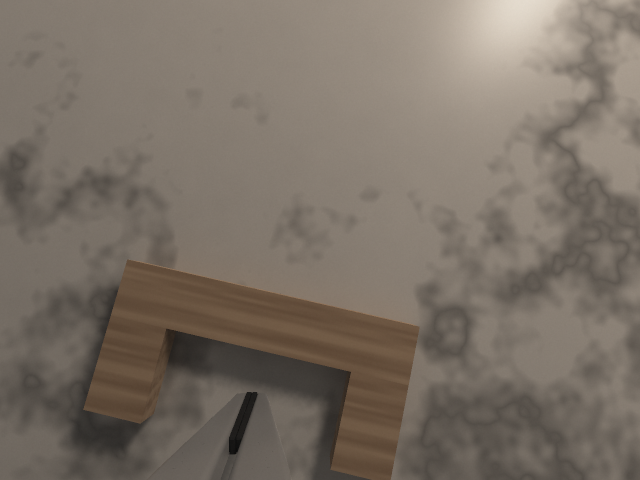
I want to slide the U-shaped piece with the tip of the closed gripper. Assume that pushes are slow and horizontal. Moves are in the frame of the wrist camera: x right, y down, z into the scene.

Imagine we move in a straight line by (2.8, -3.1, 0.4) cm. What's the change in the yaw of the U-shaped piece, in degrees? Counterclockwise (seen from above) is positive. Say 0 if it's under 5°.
15
